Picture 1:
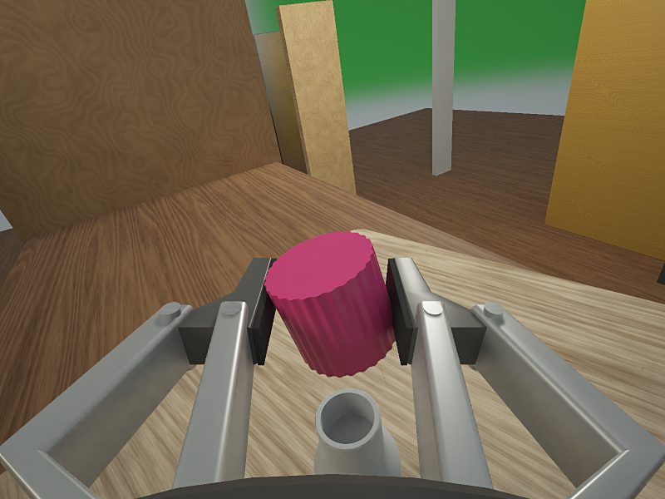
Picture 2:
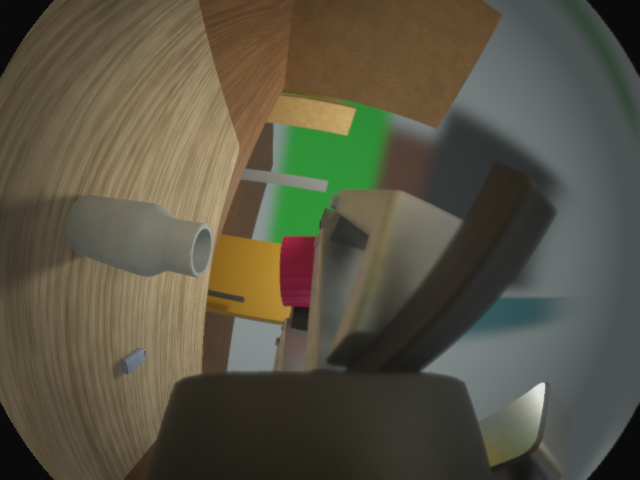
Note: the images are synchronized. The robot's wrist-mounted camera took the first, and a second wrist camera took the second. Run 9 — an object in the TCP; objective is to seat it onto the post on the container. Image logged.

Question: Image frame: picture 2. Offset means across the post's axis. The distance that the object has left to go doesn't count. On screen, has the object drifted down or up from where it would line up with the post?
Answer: Down
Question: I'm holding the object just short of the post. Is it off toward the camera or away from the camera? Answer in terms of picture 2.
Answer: It's off away from the camera.
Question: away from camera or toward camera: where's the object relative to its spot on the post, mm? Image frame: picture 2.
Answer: away from camera, 6 mm
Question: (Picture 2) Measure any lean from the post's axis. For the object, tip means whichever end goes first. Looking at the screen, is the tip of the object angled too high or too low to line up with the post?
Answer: Too low
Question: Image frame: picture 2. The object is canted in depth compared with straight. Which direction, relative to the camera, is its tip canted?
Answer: Away from the camera
